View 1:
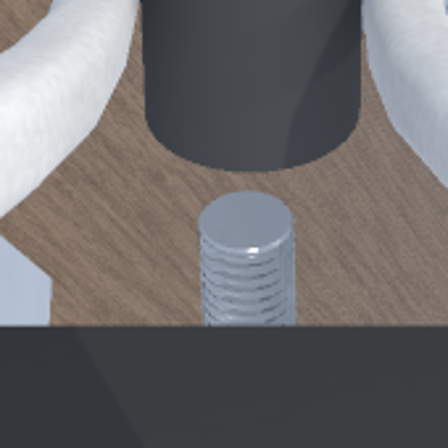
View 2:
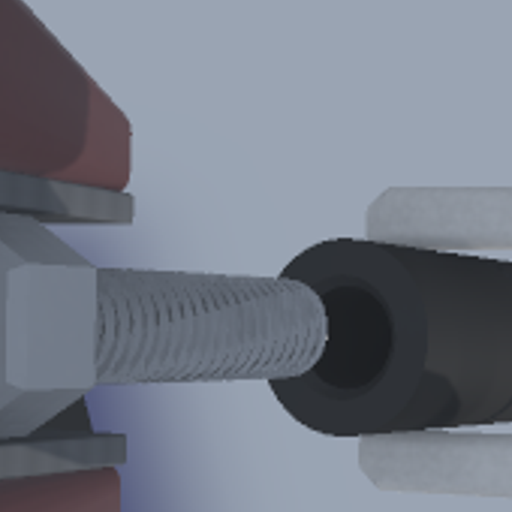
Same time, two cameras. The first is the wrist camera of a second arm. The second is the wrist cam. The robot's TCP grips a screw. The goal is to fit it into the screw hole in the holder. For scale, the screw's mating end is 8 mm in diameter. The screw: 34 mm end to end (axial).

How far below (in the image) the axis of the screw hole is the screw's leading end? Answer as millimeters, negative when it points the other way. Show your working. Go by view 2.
Tip at [289, 328], screw hole at [341, 337]
Gap along the axis ≈ 10.0 mm
Pushed straight in, it lands at [356, 330]
Its miss has a component of 7.2 px up in the image
Scale that way ≈ 11.64 px/mm
Offset = 7.2 / 11.64 = 0.6 mm
Final answer: -0.6
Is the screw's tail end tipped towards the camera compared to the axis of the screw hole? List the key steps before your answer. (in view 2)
If it were straight, the screw would be seen about 35° from end-on
It's seen about 37° from end-on
Its tail end leans 37 - 35 = 2° away from the camera, so its tip points towards the camera
Final answer: No
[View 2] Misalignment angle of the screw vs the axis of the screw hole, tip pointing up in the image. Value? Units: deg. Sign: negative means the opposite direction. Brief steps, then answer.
Tip at [289, 328]
20 mm back along its center line: [109, 326]
If it were straight, that would be at [118, 322]
The difference has a component of 4.6 px down in the image
At about 14.95 px/mm, that's 4.6 / 14.95 = 0.3 mm
Its tail end leans asin(0.3 / 20) = 1° that way, so its tip points up in the image
Final answer: +1
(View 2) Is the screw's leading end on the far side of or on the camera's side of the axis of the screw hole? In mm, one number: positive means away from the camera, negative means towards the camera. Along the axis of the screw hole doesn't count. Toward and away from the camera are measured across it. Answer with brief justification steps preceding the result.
View 2: tip at [289, 328], screw hole at [341, 337]
View 1: tip at [245, 219], screw hole at [252, 107]
Let g be the gap along the axis, d the offset away from view 2's camera, and s the offset downward in view 2
s ≈ -0.6 mm
In view 2 it looks 4.1 mm out along the axis: 0.54 g + 0.84 d = 4.1
In view 1 it looks 9.1 mm out along the axis: 0.82 g - 0.58 d + 0.01 s = 9.1
Solving: g = 10.0 mm, d = -1.6 mm
Final answer: -1.6
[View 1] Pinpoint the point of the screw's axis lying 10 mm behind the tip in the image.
[249, 311]
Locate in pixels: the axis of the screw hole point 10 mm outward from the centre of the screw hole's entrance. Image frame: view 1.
[253, 207]
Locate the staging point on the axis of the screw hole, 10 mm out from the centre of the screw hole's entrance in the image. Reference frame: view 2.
[273, 335]
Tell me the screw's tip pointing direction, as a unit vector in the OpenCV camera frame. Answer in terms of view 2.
[0.49, 0.00, 0.87]
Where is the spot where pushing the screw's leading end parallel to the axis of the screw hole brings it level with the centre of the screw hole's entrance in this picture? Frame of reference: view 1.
[244, 118]
